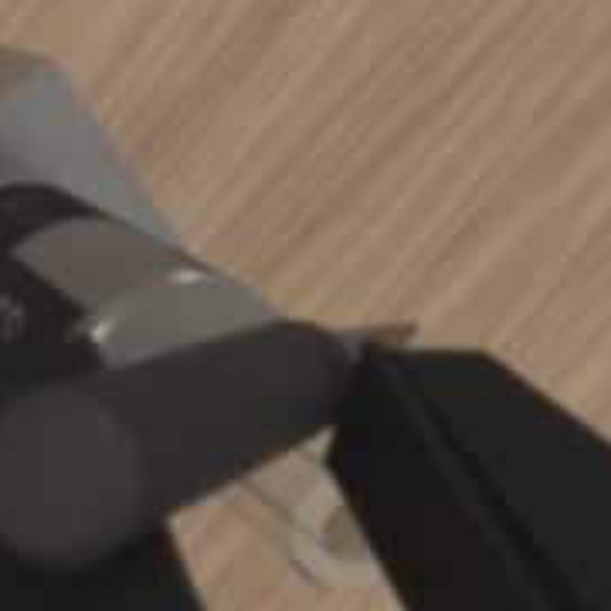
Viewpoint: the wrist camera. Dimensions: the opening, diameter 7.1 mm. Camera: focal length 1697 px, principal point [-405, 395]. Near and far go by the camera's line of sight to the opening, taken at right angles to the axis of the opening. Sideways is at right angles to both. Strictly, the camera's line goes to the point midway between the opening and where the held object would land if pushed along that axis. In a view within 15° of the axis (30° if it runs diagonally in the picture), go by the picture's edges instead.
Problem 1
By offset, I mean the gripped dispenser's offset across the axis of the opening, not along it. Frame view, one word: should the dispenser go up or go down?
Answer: down
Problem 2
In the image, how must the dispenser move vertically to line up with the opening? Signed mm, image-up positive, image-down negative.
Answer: -19.5 mm
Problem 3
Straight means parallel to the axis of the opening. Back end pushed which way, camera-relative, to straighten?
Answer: Away from the camera.
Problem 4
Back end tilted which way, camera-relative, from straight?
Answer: Toward the camera.
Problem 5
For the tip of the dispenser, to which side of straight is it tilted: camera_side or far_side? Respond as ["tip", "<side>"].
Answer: ["tip", "far_side"]
